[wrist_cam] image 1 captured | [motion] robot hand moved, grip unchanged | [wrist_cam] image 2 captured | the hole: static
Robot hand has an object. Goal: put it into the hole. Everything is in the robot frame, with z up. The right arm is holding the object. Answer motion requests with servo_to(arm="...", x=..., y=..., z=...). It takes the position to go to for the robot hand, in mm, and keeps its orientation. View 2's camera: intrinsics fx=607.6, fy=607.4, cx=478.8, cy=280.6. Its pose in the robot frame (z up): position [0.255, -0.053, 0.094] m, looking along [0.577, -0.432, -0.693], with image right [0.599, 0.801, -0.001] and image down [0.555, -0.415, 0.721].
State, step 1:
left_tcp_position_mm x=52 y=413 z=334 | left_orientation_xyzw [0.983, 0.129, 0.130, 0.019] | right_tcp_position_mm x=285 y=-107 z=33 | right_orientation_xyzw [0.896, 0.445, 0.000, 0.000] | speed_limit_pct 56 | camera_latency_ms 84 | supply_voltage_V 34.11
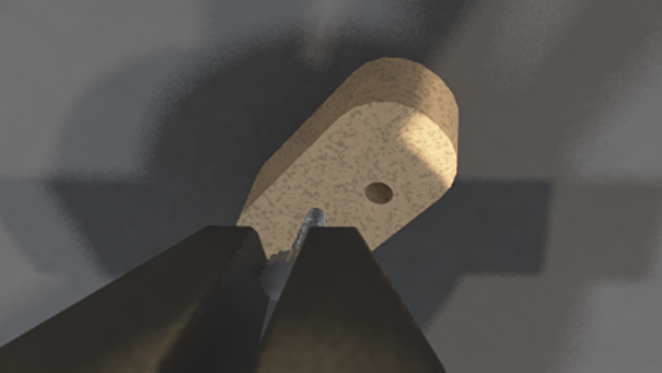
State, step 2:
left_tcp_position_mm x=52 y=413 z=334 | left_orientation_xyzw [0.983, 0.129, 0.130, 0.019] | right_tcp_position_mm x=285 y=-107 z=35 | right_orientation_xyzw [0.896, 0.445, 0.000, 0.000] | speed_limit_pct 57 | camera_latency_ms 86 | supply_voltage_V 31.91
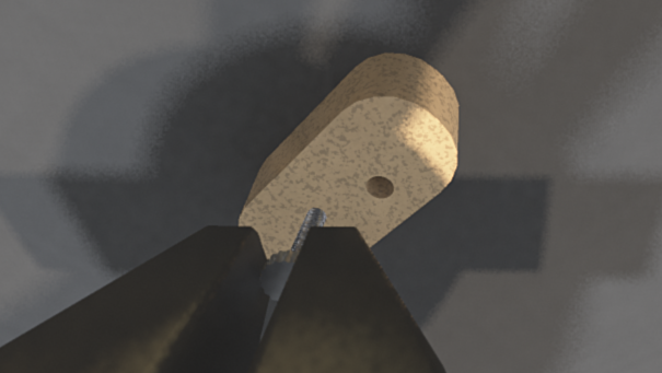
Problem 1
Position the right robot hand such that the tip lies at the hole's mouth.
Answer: servo_to(arm="right", x=290, y=-100, z=28)
